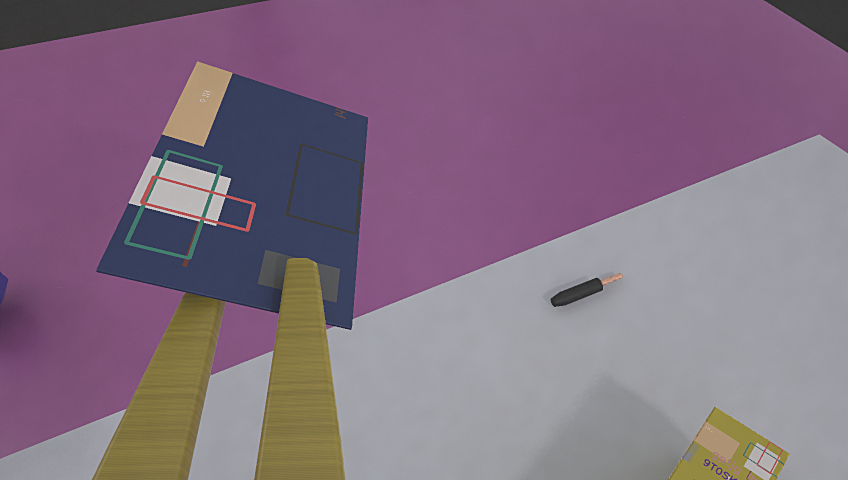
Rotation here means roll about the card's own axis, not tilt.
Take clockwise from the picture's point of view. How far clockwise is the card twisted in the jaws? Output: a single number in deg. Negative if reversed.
+23

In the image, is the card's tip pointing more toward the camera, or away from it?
Away

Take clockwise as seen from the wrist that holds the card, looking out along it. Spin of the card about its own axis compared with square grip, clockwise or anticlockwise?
Clockwise
